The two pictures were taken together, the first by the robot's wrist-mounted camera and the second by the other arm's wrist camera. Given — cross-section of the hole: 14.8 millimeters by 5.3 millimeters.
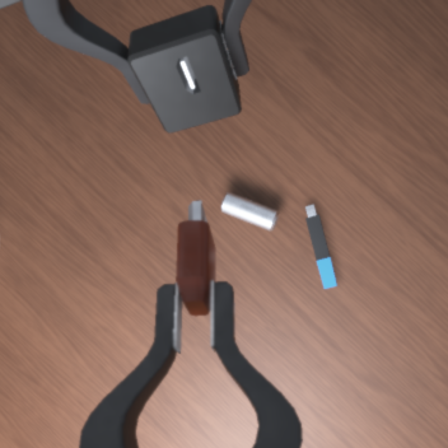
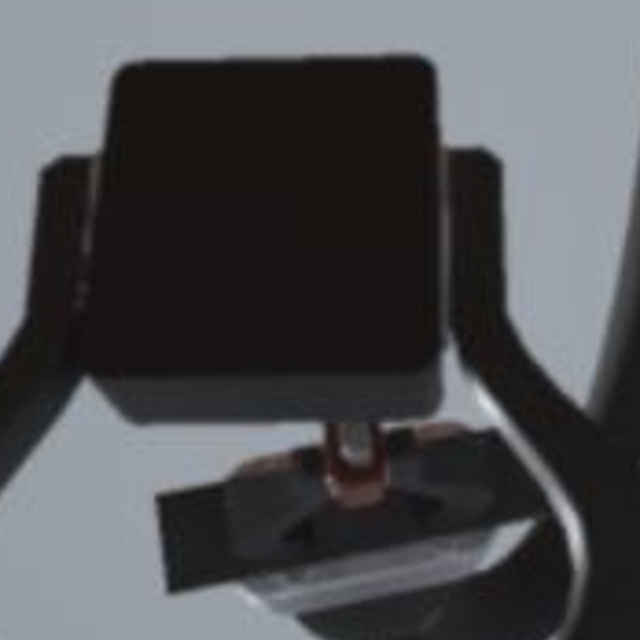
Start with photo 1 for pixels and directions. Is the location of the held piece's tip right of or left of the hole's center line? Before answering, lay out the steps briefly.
Tip at (198,212), hole at (187,76)
Gap along the axis ≈ 59.3 mm
Pushed straight in, it lands at (194,94)
Its miss has a component of 6.6 px right
Scale that way ≈ 2.59 px/mm
Offset = 6.6 / 2.59 = 2.5 mm
Answer: right
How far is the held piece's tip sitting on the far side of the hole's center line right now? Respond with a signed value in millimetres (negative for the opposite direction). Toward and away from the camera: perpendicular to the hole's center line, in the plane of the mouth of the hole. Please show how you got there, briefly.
Photo 1: tip at (198,212), hole at (187,76)
Photo 2: tip at (350,411), hole at (300,312)
Let g be the gap along the axis, d the offset away from photo 1's camera, and s the offset to the right in photo 1
s ≈ 2.5 mm
In photo 1 it looks 39.5 mm out along the axis: 0.57 g + 0.82 d - 0.01 s = 39.5
In photo 2 it looks 17.5 mm out along the axis: 0.41 g - 0.91 d - 0.01 s = 17.5
Solving: g = 58.9 mm, d = 7.3 mm
Answer: 7.3
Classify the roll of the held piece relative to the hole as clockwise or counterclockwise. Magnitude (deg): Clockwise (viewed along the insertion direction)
clockwise, 11 degrees
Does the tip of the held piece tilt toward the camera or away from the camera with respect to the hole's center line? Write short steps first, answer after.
Tip at (198,212)
30 mm back along its center line: (196,296)
If it were straight, that would be at (200,292)
The difference has a component of 4.3 px away from the camera
At about 1.54 px/mm, that's 4.3 / 1.54 = 2.8 mm
Its tail end leans asin(2.8 / 30) = 5° that way, so its tip points toward the camera
Answer: toward
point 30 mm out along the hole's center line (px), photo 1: (188,132)
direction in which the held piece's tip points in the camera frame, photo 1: [-0.03, -0.93, 0.36]
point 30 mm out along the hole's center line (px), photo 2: (329,398)
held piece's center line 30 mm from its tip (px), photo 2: (354,450)
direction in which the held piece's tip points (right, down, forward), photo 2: [0.04, -0.37, -0.93]
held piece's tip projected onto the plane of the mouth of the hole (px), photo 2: (302,250)
